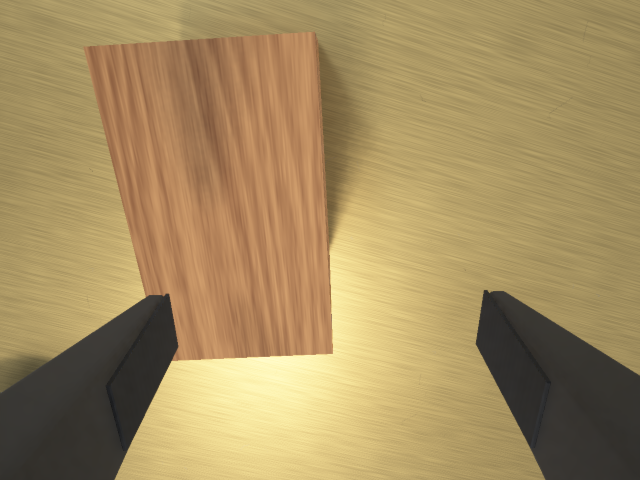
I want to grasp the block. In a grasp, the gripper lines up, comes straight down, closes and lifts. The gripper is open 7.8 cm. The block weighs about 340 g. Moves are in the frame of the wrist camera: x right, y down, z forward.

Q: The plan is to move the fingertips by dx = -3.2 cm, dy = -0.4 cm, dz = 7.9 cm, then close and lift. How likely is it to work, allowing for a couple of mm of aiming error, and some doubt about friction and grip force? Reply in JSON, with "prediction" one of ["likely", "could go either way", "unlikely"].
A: {"prediction": "likely"}

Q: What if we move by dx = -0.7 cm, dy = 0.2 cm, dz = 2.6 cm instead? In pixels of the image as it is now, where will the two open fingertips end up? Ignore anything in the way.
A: [180, 313] and [427, 310]

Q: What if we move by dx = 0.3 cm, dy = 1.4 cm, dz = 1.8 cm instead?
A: [205, 357] and [467, 354]

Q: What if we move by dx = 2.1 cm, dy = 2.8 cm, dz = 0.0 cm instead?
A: [257, 430] and [562, 428]

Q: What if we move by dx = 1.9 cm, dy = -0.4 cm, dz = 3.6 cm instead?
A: [265, 290] and [497, 287]

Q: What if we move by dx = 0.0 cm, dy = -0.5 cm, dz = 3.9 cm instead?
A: [212, 286] and [437, 283]

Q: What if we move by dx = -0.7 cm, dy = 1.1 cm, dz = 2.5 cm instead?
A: [179, 339] and [427, 336]

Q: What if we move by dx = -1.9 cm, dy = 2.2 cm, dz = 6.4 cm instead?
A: [180, 346] and [374, 344]
